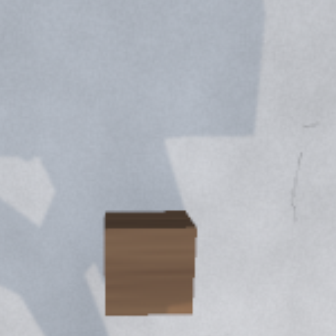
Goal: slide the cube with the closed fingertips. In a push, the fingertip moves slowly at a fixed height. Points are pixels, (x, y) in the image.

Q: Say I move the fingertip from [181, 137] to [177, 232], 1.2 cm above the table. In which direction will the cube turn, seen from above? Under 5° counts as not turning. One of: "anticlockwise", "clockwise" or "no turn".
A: clockwise
